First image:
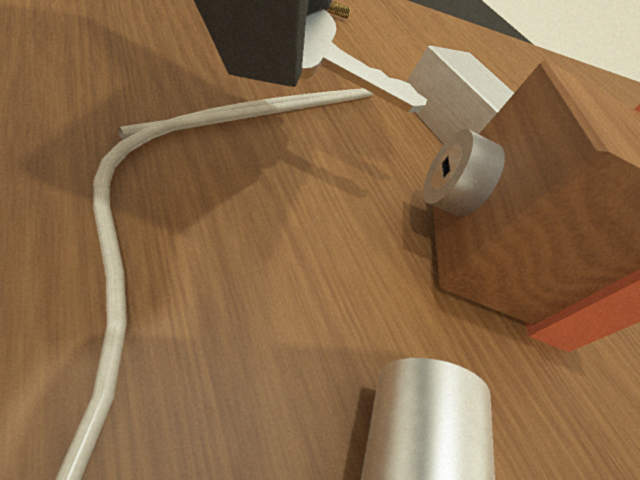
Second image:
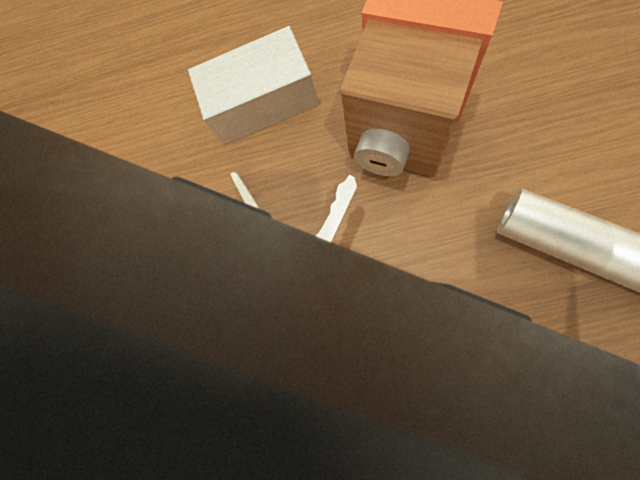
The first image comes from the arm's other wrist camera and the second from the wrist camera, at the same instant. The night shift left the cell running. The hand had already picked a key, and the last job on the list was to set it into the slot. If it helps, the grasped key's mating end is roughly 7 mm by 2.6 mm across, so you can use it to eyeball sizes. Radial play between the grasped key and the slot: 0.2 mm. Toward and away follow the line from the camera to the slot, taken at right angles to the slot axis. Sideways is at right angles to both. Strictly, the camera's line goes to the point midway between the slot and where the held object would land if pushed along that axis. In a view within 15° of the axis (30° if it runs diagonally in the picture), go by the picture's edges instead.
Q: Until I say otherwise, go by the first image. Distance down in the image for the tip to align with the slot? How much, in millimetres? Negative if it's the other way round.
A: 11.4
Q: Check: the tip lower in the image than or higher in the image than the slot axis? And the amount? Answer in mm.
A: Higher, 11.4 mm
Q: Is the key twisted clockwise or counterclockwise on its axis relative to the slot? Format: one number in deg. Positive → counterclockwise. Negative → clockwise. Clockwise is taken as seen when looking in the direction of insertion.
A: -17
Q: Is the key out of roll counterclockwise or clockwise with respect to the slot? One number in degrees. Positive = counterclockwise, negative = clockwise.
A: -17
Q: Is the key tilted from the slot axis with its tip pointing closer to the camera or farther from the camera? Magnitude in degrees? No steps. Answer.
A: Closer, 4 degrees
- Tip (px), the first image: [423, 105]
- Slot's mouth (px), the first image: [446, 166]
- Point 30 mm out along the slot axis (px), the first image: [348, 121]
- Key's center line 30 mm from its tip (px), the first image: [322, 50]
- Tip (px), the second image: [351, 177]
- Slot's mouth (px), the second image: [378, 163]
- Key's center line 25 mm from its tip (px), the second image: [324, 232]
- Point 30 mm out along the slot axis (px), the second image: [354, 227]
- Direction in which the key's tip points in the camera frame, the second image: [0.42, -0.89, 0.17]
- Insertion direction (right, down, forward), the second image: [0.35, -0.92, 0.19]
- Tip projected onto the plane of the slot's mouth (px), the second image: [361, 148]
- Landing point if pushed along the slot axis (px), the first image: [465, 126]
